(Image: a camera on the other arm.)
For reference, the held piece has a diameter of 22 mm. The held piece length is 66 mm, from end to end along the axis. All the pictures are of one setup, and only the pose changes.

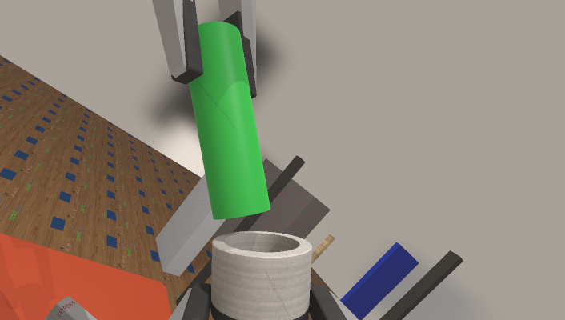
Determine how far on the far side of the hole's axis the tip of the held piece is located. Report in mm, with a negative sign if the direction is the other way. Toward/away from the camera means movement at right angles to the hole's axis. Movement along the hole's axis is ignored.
+6.7
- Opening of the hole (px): (261, 241)

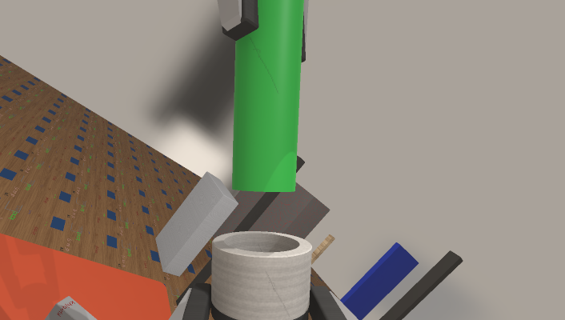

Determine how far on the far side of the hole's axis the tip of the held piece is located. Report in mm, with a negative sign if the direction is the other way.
0.0
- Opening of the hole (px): (261, 241)

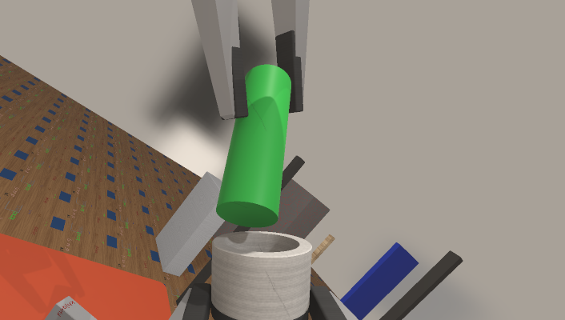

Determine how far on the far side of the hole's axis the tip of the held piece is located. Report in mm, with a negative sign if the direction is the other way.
-0.7
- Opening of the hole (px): (261, 241)

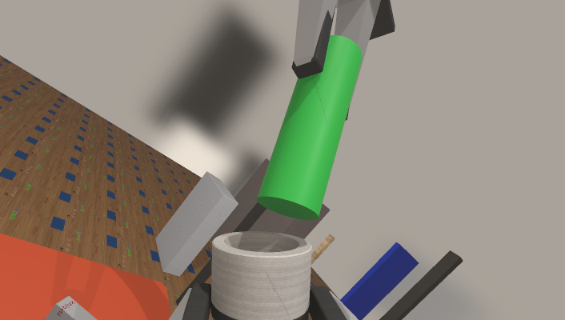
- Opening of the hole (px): (261, 241)

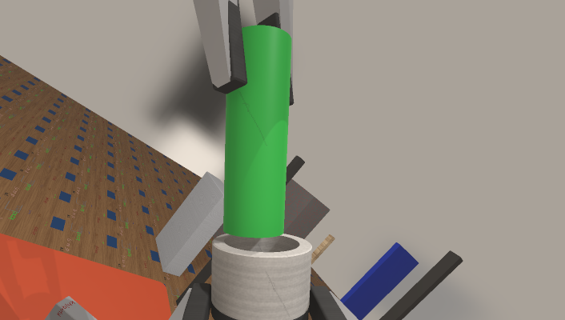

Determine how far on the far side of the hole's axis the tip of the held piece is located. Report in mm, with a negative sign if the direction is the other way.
+2.6
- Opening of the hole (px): (261, 241)
